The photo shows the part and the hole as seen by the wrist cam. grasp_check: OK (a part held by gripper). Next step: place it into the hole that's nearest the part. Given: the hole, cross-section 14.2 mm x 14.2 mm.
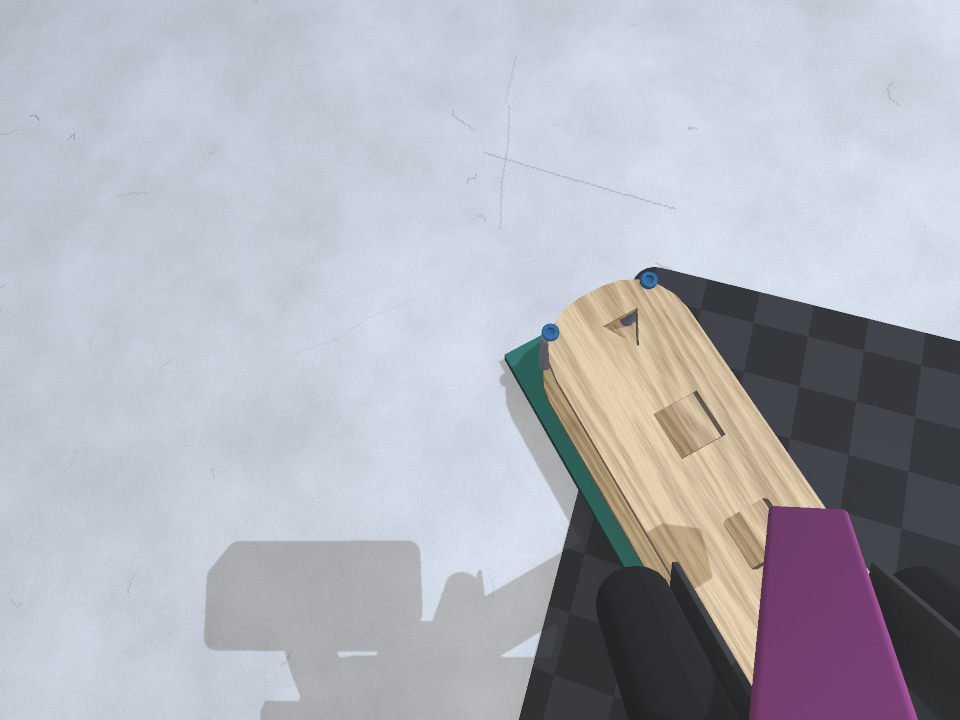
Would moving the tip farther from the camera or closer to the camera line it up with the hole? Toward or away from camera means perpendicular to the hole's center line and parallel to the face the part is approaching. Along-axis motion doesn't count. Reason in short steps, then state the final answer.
Tip at [809, 541], hole at [759, 533]
Gap along the axis ≈ 42.2 mm
Pushed straight in, it lands at [730, 533]
Its miss has a component of 29.3 px closer to the camera
Scale that way ≈ 3.91 px/mm
Offset = 29.3 / 3.91 = 7.5 mm
=> Farther
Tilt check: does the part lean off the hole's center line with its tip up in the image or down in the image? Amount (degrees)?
Up, 18°
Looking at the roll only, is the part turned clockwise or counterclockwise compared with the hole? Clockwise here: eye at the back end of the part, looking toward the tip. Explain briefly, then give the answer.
Across its tip, its midline runs from [773, 538] to [848, 544]
Matched to the hole, that would run from [778, 553] to [842, 528]
So it's rolled about 28° clockwise
=> Clockwise
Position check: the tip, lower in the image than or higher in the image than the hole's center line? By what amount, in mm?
Lower, 0.7 mm
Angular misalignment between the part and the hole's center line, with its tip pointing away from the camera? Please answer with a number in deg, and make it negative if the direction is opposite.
25
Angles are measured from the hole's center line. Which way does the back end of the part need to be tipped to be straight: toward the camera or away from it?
The back end needs to be tipped away from the camera.
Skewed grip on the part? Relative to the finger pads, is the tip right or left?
Right
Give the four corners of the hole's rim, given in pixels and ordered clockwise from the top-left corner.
[721, 521], [766, 496], [798, 545], [752, 571]
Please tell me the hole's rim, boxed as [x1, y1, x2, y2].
[721, 496, 798, 571]
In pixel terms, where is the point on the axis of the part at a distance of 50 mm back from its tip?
[825, 685]
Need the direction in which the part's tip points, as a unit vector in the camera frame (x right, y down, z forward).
[0.48, -0.05, 0.88]
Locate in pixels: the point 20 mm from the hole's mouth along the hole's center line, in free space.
[795, 536]
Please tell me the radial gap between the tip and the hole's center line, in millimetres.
7.5 mm
